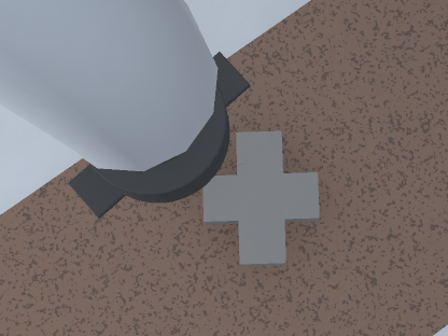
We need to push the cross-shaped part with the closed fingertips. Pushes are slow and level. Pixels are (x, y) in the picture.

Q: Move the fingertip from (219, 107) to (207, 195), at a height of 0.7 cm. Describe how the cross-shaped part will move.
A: It slides, and turns counterclockwise by about 20° (seen from above).
